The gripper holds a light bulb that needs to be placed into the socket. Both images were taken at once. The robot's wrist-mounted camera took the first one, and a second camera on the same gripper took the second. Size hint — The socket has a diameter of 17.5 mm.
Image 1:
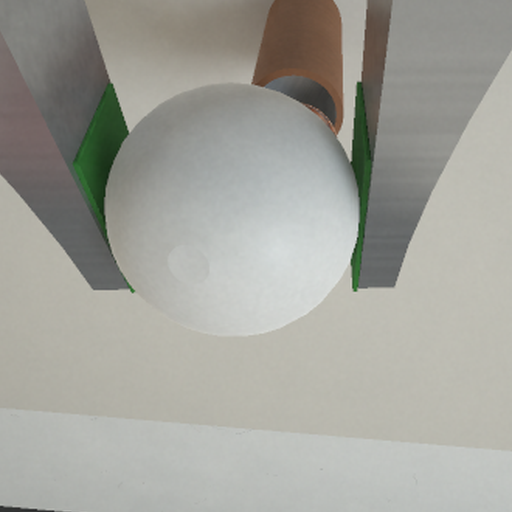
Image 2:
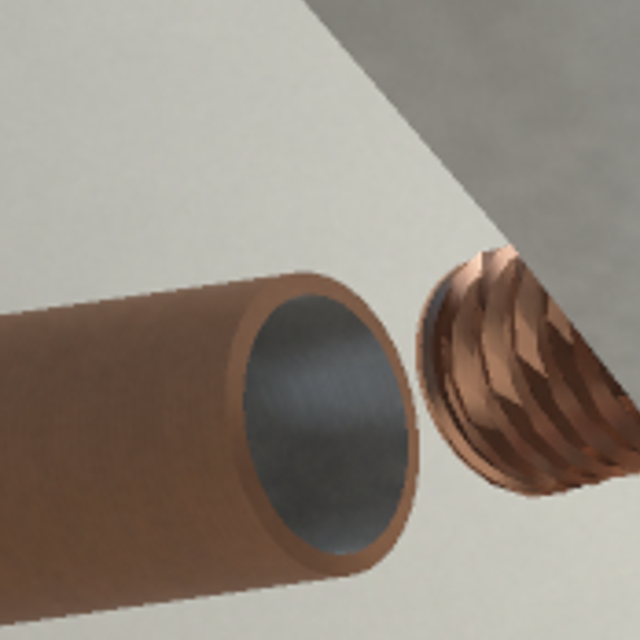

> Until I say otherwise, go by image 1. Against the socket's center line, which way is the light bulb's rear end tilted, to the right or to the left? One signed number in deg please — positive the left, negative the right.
+10.9
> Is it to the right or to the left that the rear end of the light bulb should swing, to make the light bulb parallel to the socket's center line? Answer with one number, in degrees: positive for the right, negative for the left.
+10.9
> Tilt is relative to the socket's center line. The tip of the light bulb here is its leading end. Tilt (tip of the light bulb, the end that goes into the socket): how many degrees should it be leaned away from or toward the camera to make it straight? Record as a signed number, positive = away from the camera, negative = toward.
-19.0°
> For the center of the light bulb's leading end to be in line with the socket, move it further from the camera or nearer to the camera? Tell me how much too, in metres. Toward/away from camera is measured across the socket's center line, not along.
Further, 0.0010 m
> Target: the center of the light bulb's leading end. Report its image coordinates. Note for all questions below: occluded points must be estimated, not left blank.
(296, 145)
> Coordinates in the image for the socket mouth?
(294, 114)
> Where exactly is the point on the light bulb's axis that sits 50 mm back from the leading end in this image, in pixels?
(196, 256)
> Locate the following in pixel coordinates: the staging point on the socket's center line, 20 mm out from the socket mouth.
(288, 172)
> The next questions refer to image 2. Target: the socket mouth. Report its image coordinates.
(334, 423)
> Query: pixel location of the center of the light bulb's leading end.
(518, 376)
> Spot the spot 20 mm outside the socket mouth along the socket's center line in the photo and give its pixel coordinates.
(629, 381)
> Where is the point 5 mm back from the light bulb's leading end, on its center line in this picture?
(575, 359)
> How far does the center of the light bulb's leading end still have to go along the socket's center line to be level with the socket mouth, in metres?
0.0127 m
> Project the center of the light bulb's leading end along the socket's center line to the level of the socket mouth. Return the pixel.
(331, 403)
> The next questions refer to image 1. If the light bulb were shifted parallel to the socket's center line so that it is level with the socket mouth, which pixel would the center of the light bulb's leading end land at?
(299, 111)
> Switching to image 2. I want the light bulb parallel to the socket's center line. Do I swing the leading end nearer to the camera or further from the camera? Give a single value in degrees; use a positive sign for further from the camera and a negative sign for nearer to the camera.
-20.8
